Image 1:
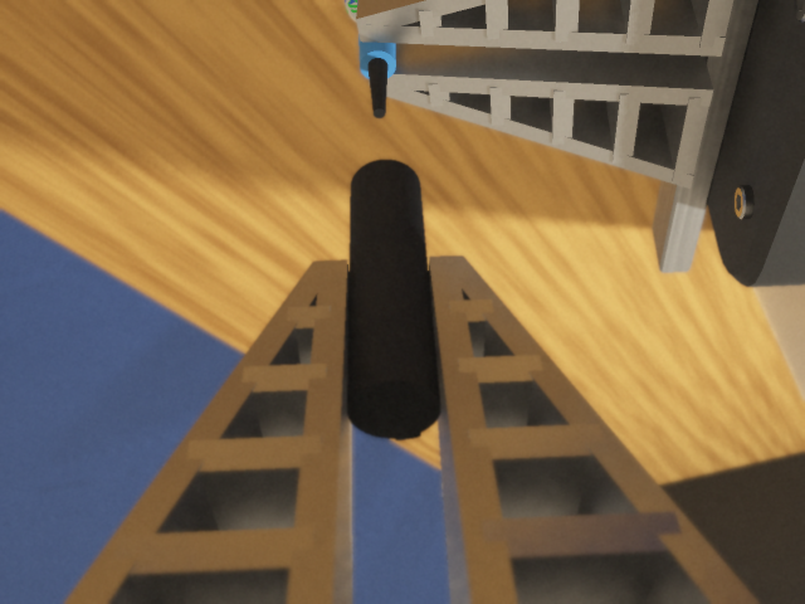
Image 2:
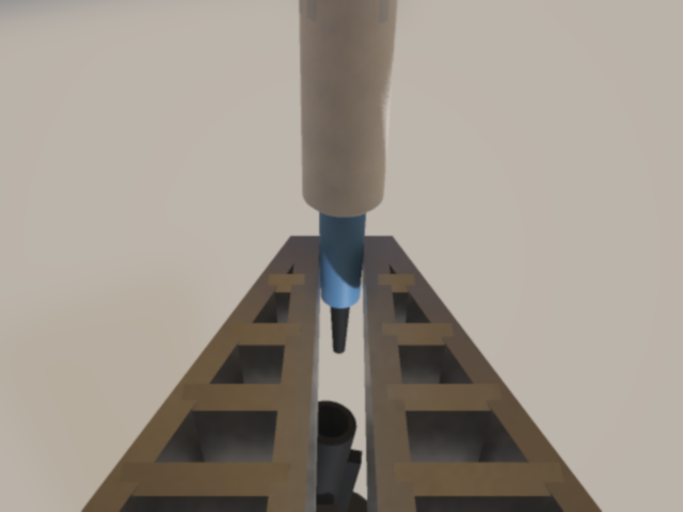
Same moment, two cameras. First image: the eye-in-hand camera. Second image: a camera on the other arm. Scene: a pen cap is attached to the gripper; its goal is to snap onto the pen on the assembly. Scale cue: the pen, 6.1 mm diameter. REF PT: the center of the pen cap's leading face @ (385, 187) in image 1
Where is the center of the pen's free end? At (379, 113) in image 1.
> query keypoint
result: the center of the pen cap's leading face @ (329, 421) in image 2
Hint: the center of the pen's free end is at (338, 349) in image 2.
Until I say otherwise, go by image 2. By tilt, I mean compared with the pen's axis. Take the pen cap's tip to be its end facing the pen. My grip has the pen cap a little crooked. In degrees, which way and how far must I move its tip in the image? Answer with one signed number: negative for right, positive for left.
8°

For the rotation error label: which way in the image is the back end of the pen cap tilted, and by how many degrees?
Left, 8°

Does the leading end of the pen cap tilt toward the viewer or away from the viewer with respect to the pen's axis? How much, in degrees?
away, 1°

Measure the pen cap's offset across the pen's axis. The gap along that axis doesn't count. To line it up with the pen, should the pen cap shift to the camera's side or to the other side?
the other side

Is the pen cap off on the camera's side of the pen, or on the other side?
the camera's side
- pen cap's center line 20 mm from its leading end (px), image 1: (389, 295)
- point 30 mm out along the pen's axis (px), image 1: (384, 278)
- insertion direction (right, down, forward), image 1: [-0.04, -0.80, 0.60]
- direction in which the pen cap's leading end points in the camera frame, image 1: [-0.04, -0.70, 0.71]
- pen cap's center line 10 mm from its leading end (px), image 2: (320, 458)
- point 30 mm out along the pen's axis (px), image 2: (335, 469)
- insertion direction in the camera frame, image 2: [0.02, -0.78, -0.62]
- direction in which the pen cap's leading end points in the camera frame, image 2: [0.17, -0.79, -0.60]
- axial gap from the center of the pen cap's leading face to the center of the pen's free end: 16.0 mm
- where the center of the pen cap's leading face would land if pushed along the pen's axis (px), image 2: (330, 352)
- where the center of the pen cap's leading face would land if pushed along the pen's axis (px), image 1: (382, 106)

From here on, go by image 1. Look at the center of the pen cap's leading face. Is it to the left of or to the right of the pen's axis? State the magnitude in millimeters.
right, 0.5 mm

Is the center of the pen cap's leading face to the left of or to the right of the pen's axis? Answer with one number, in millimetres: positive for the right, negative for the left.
0.5
